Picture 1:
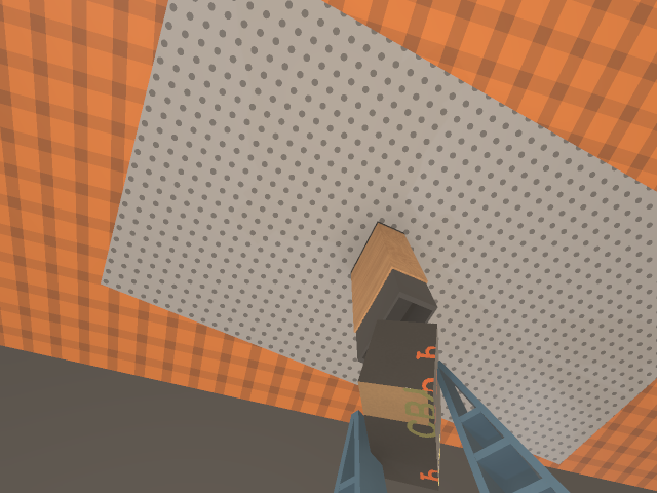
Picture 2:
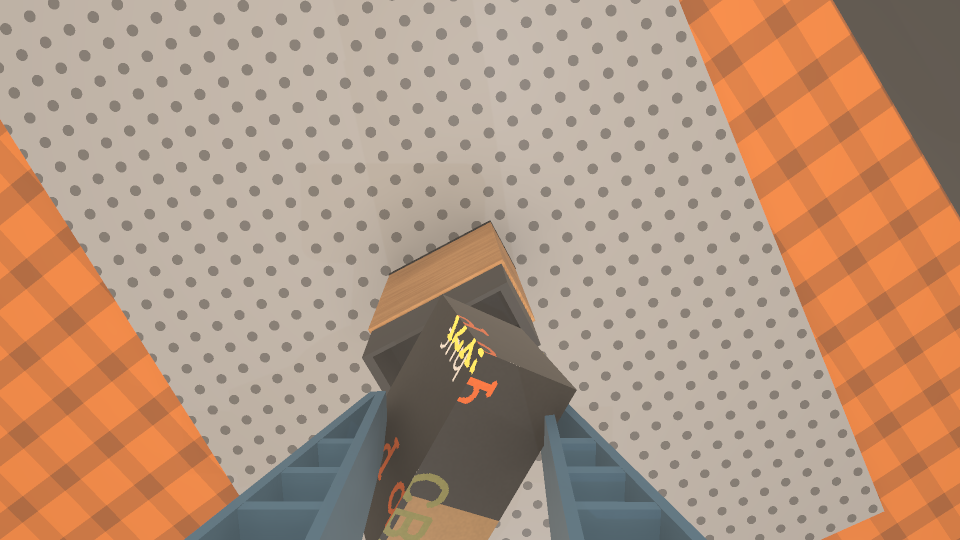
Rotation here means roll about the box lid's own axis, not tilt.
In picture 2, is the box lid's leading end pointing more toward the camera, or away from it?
Away

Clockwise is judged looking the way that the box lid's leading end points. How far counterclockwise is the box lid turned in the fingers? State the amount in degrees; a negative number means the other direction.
-30.9

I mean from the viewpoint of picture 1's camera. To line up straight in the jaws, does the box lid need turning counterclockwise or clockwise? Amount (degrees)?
Counterclockwise, 30.9°
